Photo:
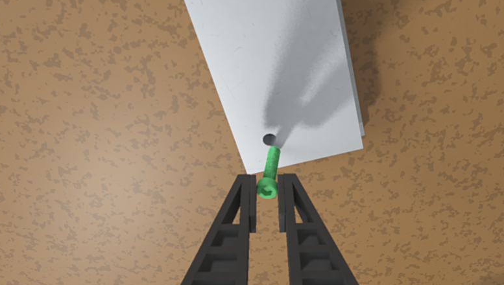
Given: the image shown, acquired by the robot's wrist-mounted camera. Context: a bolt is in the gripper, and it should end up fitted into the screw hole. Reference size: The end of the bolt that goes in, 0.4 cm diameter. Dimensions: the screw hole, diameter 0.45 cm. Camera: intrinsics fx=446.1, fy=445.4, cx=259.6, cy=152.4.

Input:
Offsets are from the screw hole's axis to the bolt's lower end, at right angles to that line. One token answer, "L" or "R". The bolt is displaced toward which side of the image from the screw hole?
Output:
R
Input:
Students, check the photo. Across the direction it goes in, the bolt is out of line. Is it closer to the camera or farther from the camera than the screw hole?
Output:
Farther
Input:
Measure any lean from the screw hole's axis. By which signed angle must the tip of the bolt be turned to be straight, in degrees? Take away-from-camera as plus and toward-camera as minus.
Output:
+7.2°
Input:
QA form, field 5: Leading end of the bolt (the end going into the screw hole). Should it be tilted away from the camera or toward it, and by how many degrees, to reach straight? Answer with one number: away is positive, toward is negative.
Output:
7.2°
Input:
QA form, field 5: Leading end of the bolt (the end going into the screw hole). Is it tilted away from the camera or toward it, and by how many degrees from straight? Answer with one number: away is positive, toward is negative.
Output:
-7.2°
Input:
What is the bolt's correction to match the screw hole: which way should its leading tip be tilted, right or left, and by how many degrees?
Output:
Left, 9.0 degrees
